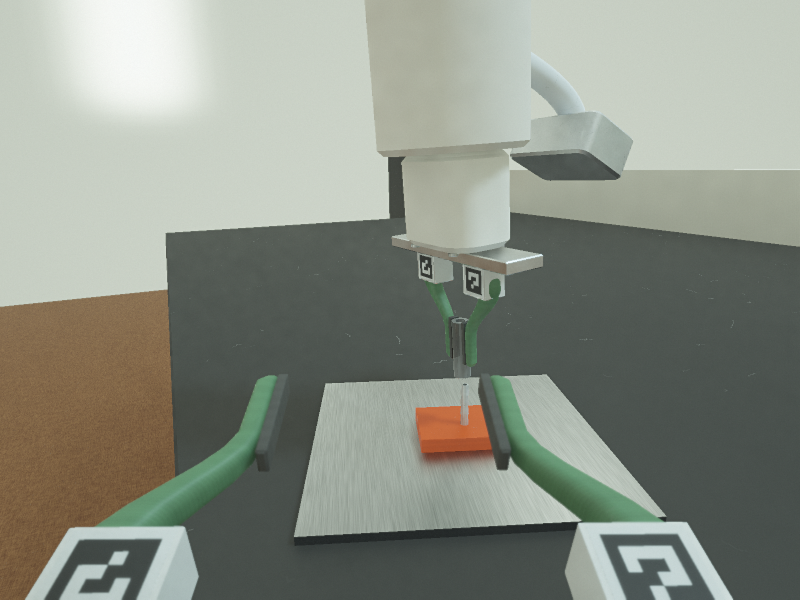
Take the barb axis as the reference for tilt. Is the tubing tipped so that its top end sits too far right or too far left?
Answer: left

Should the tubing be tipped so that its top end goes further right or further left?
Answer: right

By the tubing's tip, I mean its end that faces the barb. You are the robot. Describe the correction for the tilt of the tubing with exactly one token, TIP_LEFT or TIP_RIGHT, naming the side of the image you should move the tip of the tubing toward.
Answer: TIP_LEFT

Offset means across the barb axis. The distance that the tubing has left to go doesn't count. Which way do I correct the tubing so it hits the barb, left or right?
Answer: right
